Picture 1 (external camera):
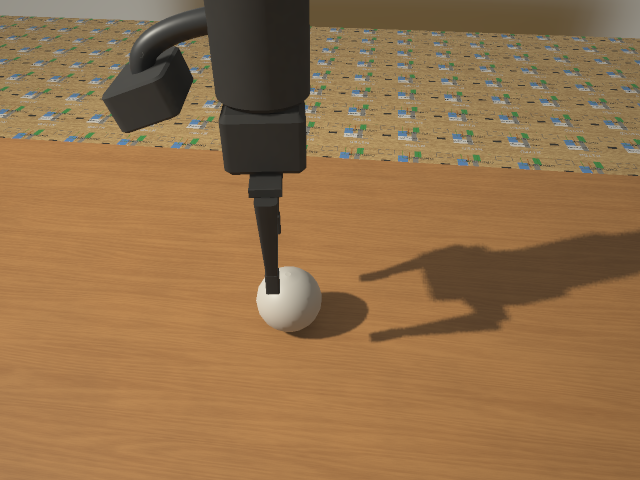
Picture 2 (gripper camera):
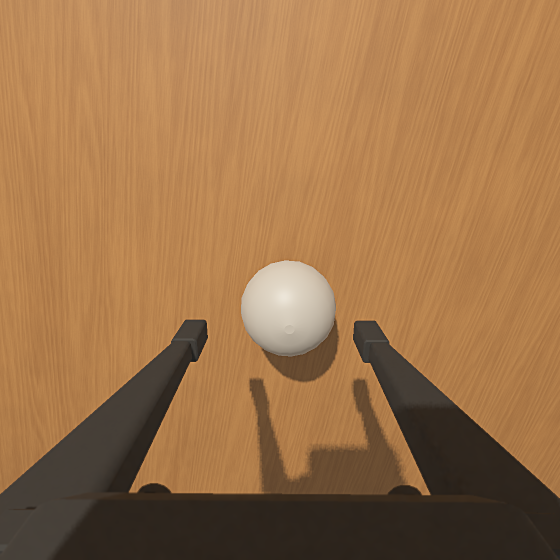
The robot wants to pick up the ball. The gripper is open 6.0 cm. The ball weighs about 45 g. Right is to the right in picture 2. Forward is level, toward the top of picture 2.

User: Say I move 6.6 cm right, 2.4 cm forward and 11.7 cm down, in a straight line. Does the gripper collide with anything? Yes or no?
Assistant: Yes

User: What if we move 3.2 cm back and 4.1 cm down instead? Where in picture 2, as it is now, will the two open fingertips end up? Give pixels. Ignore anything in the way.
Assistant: (227, 346) and (333, 347)

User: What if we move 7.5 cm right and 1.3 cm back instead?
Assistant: (387, 357) and (528, 358)
